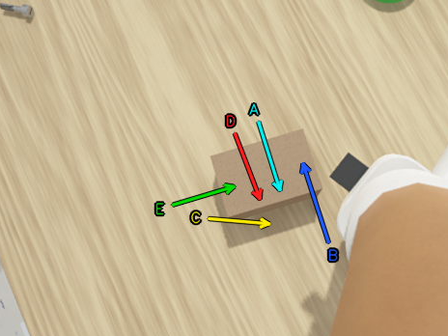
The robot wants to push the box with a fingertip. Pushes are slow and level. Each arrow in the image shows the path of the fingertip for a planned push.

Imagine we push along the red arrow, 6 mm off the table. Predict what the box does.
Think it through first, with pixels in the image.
The push goes from (235, 134) to (259, 198).
In the image, it goes mostly down.
The center of mass is at (266, 177).
The push's line passes left of the center of mass.
Pushing down, left of the center of mass, turns it counterclockwise.
Answer: It slides, and turns counterclockwise by about 55° (seen from above).
